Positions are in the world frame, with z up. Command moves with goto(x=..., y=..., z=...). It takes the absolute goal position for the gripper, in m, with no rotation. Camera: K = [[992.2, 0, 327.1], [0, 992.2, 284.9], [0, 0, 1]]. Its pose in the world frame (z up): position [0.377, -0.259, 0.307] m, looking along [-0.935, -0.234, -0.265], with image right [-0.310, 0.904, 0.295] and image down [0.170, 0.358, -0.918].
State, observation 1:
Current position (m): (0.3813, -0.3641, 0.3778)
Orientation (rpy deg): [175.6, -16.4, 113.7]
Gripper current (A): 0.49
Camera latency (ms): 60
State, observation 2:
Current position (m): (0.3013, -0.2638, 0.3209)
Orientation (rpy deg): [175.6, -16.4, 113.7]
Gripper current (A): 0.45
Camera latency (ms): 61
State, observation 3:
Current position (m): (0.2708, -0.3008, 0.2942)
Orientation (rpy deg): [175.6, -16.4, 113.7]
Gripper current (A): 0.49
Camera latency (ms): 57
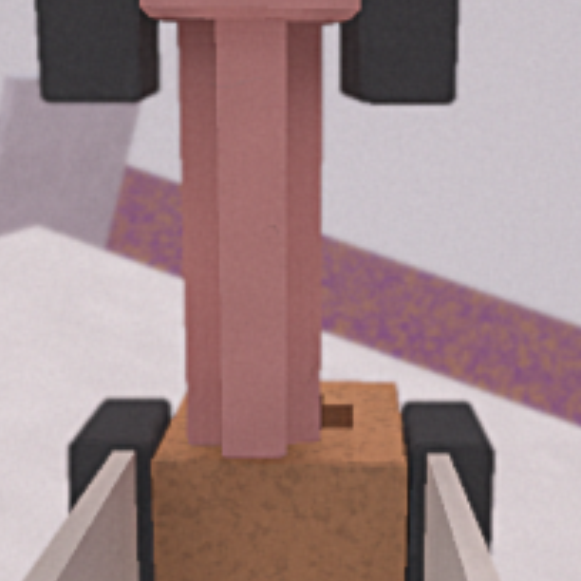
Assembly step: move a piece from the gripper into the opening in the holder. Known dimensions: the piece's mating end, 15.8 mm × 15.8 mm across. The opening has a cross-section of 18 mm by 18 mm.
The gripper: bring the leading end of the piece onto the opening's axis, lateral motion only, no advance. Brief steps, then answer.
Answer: Now at (0.2708, -0.3008, 0.2942)
Move by (-0.0135, -0.0008, 0.0004)
x: 0.2708 - 0.0135 = 0.2573
y: -0.3008 - 0.0008 = -0.3016
z: 0.2942 + 0.0004 = 0.2946
Answer: goto(x=0.2573, y=-0.3016, z=0.2946)
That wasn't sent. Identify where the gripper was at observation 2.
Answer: (0.3013, -0.2638, 0.3209)
